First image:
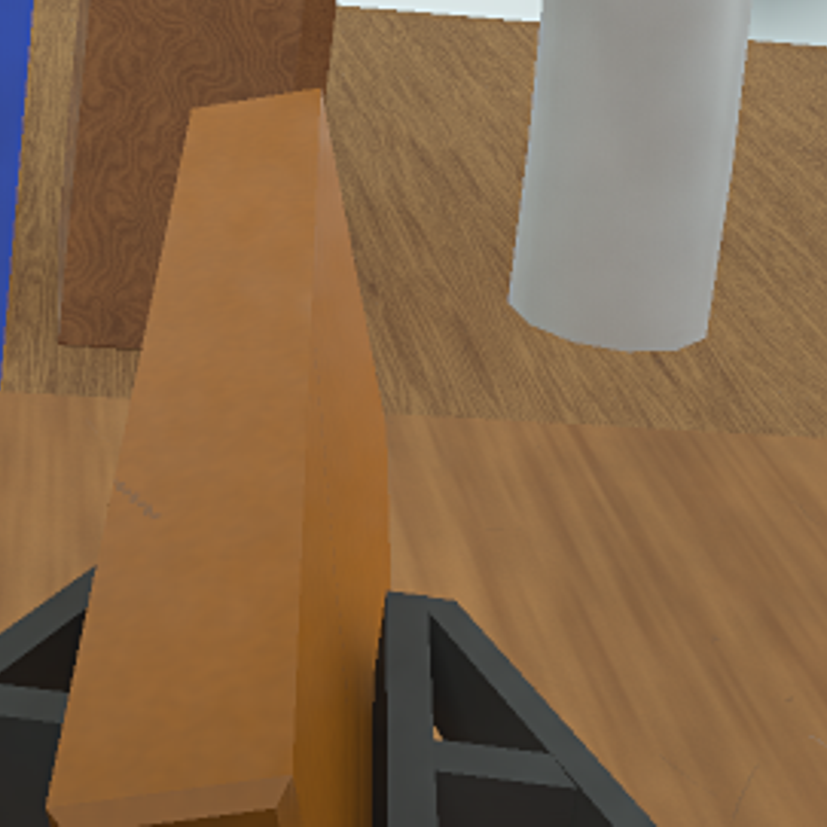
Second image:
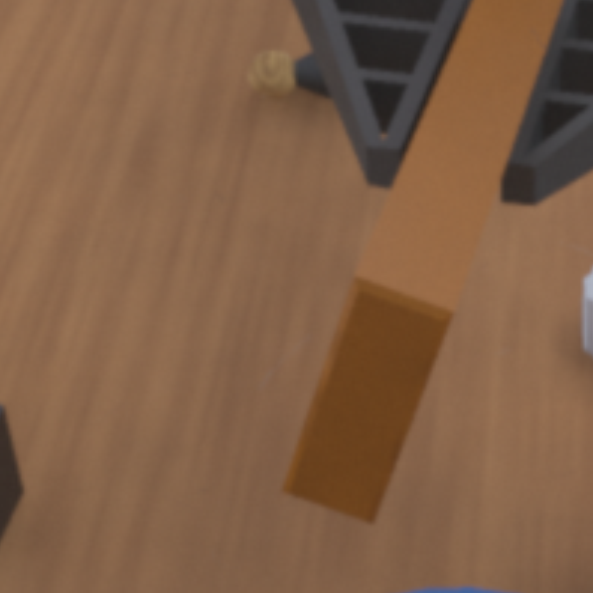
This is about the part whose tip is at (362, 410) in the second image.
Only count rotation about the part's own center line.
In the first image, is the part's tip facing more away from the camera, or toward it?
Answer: away
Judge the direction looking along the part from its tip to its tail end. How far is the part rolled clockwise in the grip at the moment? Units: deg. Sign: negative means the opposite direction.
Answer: 17
